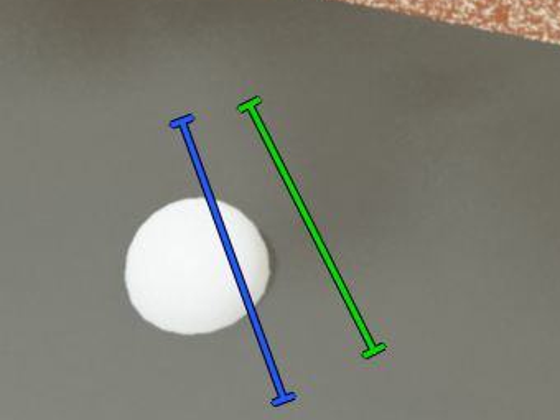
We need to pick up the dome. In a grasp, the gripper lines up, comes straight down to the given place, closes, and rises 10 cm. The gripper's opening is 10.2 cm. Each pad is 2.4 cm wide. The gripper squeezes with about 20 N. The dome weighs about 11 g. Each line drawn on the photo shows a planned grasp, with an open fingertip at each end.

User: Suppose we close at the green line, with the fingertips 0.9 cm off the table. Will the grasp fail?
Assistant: Yes
